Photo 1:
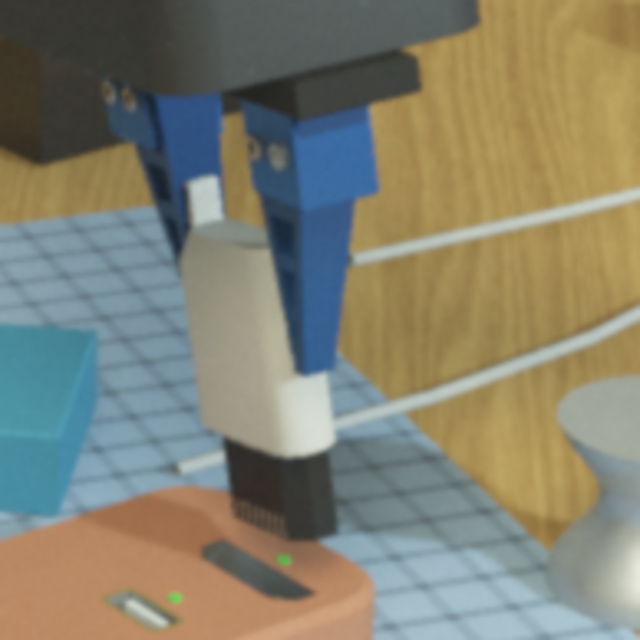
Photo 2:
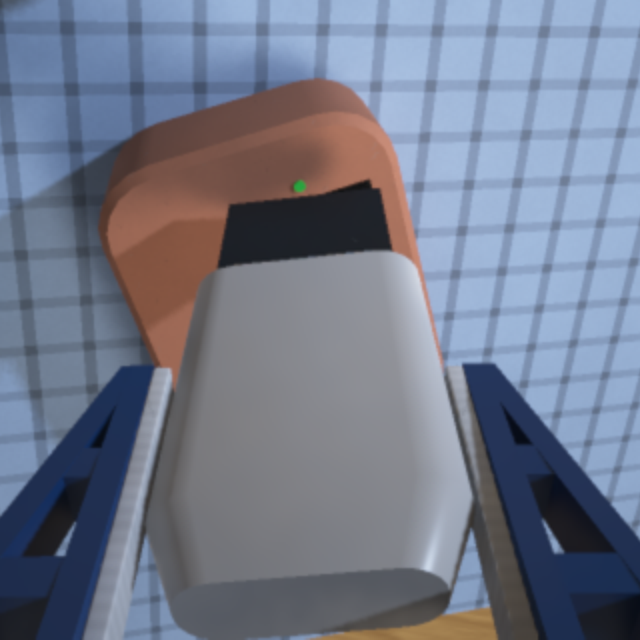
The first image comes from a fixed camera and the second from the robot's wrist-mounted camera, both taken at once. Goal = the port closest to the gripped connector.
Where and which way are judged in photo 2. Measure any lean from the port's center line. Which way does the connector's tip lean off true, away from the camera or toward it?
Toward

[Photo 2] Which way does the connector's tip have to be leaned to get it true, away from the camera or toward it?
Away

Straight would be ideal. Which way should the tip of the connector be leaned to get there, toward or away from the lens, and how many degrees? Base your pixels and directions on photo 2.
Away from the lens, 3°

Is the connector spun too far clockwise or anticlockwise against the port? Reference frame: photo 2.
clockwise

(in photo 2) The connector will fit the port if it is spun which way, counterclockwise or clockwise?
counterclockwise

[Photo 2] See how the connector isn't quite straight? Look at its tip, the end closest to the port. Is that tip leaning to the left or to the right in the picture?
Right

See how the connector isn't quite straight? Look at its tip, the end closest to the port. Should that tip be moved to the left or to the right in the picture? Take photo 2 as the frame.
Left

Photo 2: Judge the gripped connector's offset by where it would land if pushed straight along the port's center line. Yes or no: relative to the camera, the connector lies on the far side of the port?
No
